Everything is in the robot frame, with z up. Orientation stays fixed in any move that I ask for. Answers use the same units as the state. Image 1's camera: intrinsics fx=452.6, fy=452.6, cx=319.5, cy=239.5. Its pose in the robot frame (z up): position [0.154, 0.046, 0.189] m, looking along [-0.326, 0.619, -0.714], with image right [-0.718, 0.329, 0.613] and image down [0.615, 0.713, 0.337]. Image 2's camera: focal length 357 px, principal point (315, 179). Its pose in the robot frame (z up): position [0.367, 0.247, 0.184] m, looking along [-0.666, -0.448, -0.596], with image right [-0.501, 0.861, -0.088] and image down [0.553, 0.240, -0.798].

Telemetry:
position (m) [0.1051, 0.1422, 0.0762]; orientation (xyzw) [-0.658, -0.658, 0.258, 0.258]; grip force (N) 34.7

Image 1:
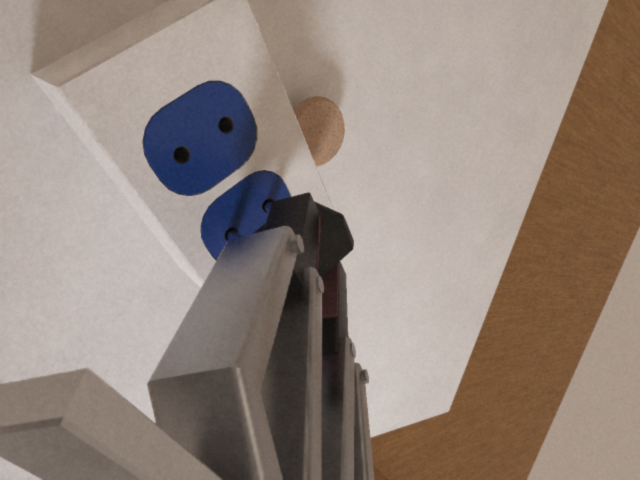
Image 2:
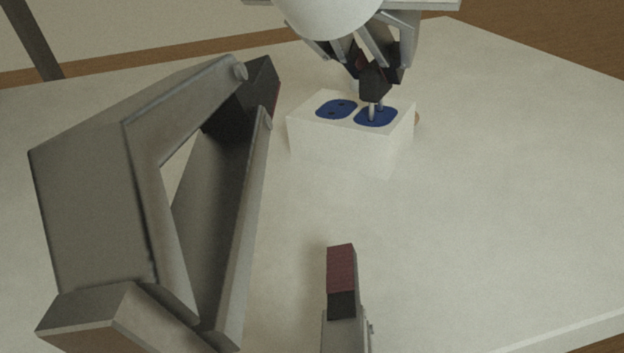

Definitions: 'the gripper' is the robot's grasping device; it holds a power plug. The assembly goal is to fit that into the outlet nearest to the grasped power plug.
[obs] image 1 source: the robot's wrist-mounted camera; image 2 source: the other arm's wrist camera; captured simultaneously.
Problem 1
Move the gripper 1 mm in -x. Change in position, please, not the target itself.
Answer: [-0.0010, 0.0000, 0.0000]

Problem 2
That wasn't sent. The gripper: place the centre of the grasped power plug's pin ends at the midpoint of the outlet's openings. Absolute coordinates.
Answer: [0.1049, 0.1419, 0.0760]
